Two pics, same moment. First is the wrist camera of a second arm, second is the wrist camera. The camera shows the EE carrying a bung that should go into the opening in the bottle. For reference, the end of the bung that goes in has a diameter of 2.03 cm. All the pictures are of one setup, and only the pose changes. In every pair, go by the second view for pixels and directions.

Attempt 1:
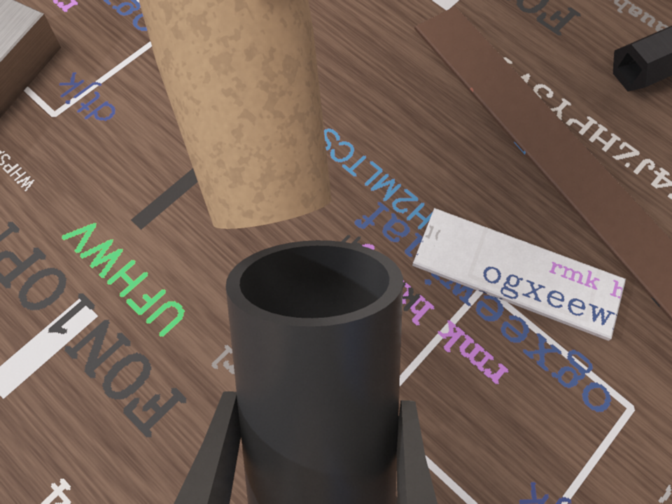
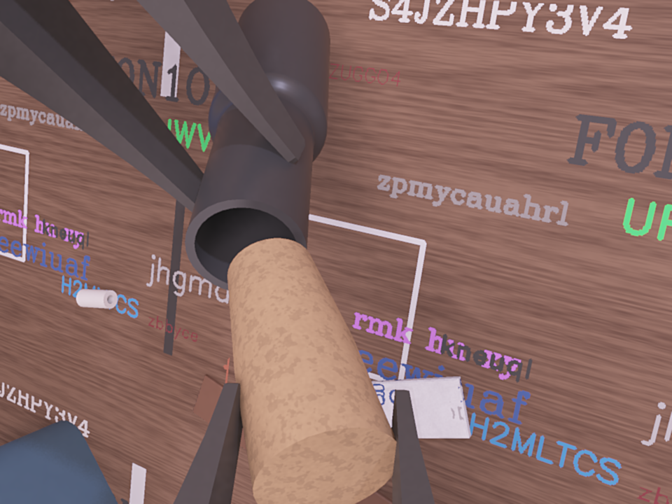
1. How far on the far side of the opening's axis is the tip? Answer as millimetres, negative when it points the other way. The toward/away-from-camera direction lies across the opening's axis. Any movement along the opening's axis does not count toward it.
-3
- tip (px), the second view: (270, 272)
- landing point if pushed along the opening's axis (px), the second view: (274, 242)

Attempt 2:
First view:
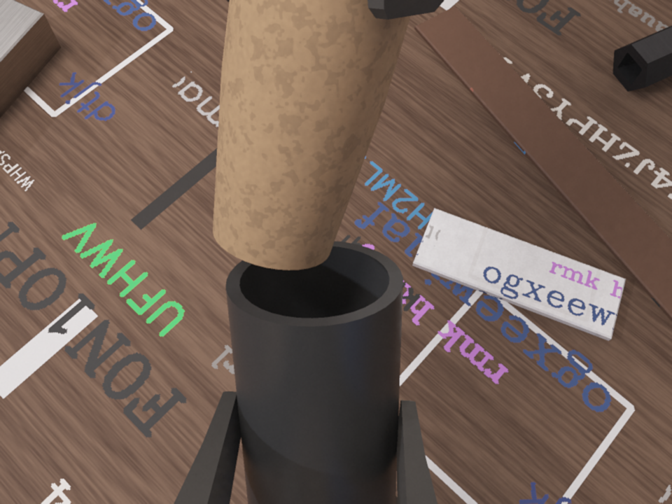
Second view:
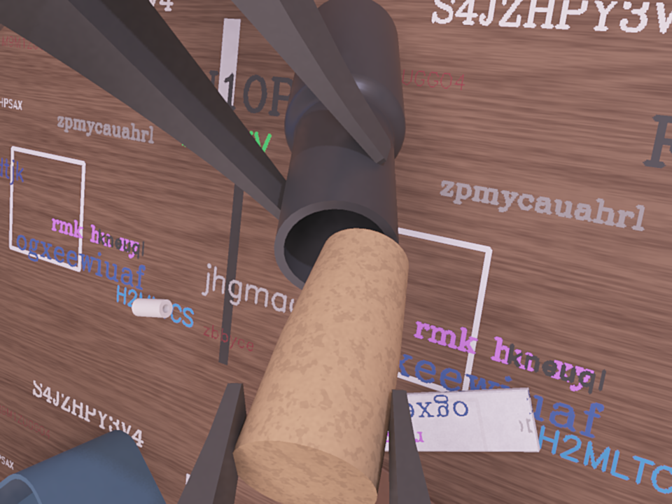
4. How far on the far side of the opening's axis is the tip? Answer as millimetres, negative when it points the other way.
-3
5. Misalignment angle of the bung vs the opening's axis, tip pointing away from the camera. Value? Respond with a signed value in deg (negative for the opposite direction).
-9
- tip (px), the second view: (365, 260)
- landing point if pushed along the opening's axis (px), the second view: (365, 243)
